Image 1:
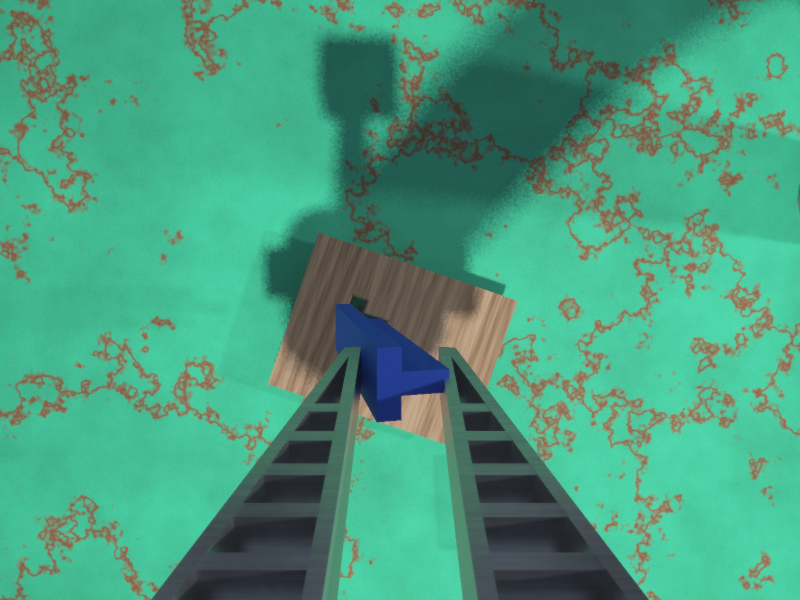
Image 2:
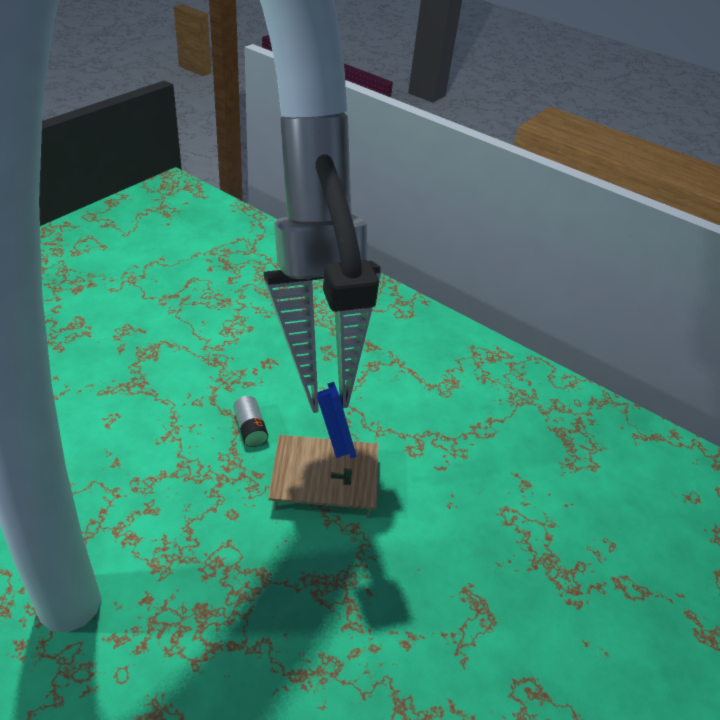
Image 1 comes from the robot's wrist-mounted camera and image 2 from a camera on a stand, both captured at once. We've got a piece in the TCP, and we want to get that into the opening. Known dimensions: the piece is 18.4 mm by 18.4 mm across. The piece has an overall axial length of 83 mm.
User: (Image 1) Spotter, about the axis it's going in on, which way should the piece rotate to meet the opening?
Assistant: Clockwise

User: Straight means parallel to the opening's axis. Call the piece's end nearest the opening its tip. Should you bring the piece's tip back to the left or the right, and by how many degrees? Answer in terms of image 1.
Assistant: The right, 14°

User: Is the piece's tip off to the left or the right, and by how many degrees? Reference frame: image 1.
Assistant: The left, 14°

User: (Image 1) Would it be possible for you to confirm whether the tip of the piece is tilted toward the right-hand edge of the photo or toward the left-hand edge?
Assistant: It is tilted toward the left-hand edge.

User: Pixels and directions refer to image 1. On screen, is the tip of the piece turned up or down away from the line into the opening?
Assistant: up

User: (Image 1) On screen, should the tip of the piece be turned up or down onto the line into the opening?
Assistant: down

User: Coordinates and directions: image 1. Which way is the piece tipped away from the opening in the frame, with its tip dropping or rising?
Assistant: rising

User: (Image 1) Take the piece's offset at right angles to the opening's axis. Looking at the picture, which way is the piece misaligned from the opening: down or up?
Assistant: Up

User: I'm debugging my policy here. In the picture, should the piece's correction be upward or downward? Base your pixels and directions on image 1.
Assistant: Downward

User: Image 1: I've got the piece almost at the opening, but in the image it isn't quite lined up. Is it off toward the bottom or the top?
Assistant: top
